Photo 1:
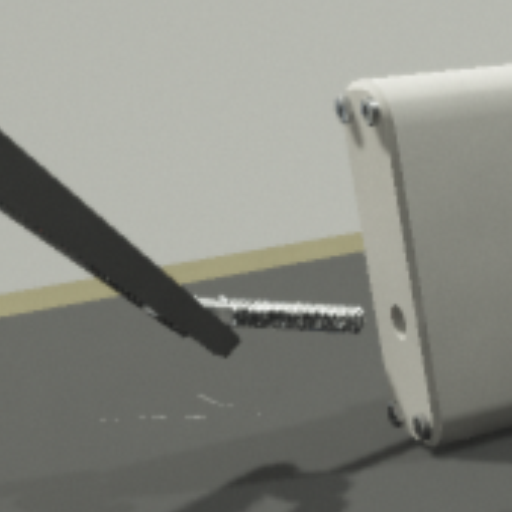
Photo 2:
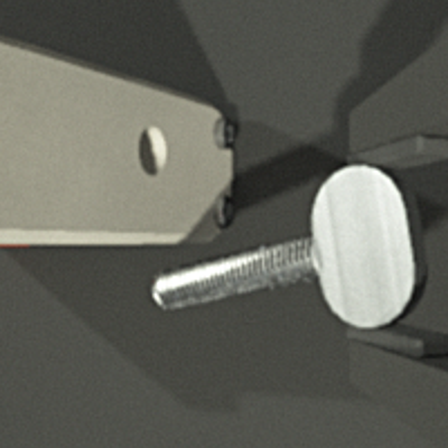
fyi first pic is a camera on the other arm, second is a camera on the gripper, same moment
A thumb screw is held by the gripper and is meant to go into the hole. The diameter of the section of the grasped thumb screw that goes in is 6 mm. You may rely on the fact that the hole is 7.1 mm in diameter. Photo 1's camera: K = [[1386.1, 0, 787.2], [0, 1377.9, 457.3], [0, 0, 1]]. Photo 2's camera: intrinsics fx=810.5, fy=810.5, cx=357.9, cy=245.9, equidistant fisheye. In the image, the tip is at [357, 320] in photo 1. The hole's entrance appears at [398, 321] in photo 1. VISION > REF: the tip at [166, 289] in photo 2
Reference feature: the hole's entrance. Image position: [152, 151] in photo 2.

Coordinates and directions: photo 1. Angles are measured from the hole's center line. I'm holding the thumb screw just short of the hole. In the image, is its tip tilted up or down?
Down

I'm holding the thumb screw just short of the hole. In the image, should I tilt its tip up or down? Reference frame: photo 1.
Up

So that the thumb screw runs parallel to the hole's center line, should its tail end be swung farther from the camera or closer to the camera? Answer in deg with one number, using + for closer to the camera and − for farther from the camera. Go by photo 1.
-14

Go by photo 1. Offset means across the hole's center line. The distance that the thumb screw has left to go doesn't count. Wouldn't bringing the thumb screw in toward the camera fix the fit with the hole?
Yes

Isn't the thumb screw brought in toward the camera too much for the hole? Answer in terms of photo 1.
No
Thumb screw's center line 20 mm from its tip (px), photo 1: [271, 314]
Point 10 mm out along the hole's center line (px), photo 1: [351, 331]
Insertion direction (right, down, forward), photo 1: [0.79, -0.25, 0.56]
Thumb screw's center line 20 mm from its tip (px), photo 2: [263, 268]
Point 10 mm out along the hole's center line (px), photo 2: [210, 147]
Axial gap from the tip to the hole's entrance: 0.001 m
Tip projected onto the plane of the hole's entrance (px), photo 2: [160, 289]
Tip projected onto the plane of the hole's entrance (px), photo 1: [362, 319]
